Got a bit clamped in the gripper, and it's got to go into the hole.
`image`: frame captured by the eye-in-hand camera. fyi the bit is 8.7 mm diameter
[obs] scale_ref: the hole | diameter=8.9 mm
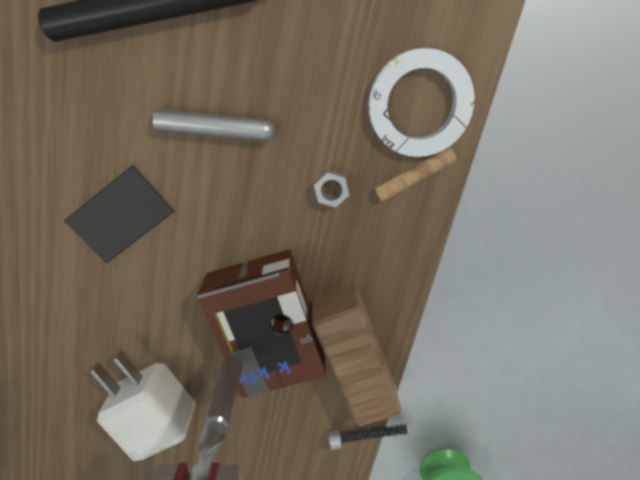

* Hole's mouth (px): [281, 325]
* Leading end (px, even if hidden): [233, 363]
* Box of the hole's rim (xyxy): [270, 315, 292, 334]
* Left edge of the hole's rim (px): [271, 323]
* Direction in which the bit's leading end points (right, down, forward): [0.00, -0.37, 0.93]
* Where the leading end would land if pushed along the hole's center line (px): [234, 356]
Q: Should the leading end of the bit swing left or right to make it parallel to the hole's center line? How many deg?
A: Left, 1°
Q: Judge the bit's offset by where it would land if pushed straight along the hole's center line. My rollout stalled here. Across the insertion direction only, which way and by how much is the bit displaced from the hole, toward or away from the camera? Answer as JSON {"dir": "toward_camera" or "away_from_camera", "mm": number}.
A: {"dir": "away_from_camera", "mm": 19.1}
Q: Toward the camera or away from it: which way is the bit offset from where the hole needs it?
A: Away
